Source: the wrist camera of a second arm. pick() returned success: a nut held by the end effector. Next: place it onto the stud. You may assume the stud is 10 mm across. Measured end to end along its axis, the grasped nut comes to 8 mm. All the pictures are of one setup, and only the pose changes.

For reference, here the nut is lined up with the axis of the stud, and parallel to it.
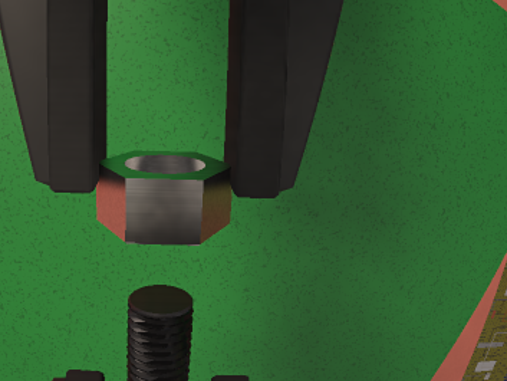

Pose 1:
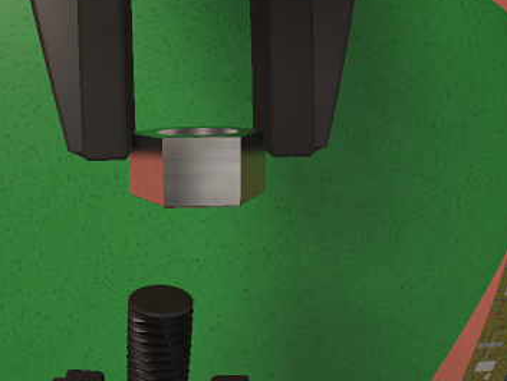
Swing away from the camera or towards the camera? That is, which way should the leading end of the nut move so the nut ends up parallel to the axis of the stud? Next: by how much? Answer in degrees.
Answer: 4 degrees away
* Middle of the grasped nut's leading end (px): x=198, y=194
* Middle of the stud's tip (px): x=160, y=298
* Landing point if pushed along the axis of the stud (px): x=192, y=299

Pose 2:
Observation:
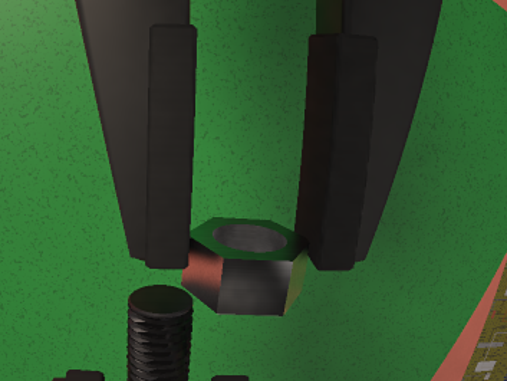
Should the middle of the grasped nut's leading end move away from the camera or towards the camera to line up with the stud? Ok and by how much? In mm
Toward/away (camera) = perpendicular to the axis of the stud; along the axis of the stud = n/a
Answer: 2.5 mm towards
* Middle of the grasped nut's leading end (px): x=242, y=289
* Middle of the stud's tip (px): x=160, y=298
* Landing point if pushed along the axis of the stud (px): x=241, y=295

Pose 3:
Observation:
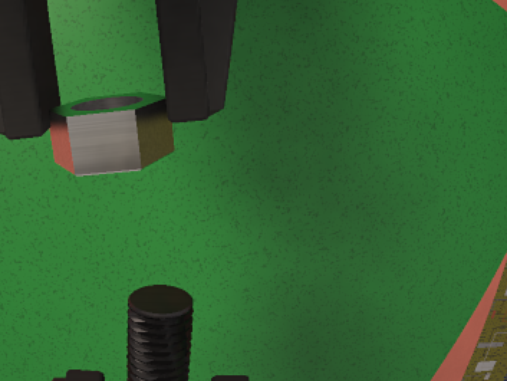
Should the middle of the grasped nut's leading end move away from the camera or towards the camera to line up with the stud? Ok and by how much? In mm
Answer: 9.3 mm towards
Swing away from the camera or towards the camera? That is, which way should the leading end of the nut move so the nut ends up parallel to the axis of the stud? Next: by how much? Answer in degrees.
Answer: 3 degrees towards
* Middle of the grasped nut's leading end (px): x=114, y=158
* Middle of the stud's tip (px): x=160, y=298
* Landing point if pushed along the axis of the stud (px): x=114, y=270

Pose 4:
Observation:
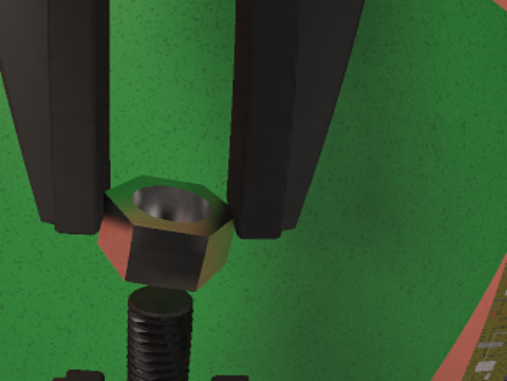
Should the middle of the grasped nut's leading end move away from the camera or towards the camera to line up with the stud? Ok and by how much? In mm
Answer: 0.1 mm towards
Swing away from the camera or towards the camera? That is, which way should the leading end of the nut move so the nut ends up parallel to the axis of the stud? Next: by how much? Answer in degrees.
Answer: 8 degrees towards
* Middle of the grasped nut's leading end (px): x=161, y=256
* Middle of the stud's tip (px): x=160, y=298
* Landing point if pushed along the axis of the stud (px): x=160, y=298

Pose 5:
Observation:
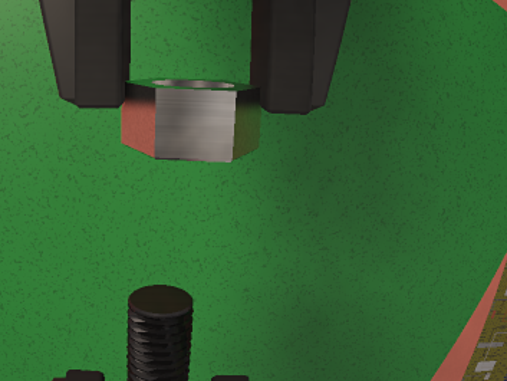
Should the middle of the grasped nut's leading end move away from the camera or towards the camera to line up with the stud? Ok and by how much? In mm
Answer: 0.4 mm towards
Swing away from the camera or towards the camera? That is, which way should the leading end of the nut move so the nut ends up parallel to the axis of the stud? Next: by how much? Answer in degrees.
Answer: 1 degree towards
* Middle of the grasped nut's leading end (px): x=190, y=147
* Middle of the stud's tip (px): x=160, y=298
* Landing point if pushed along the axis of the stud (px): x=183, y=298

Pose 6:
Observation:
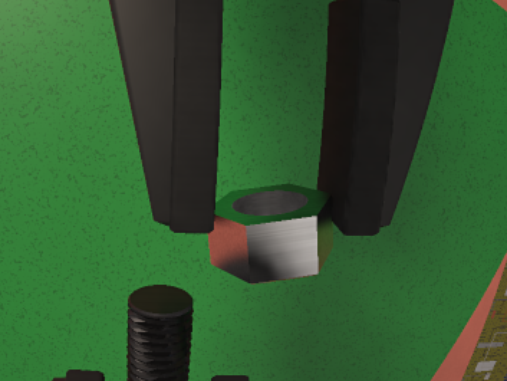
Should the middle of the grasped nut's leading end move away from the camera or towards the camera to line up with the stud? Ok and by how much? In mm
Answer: 3.4 mm towards
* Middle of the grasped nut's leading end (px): x=273, y=257
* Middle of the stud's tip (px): x=160, y=298
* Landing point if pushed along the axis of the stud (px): x=268, y=295

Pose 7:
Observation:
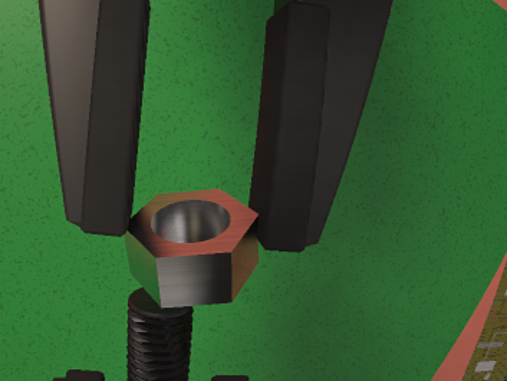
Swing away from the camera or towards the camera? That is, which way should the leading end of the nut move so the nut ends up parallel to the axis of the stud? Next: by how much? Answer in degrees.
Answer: 13 degrees towards
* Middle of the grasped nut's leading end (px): x=194, y=270
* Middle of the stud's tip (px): x=160, y=298
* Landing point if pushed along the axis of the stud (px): x=192, y=298
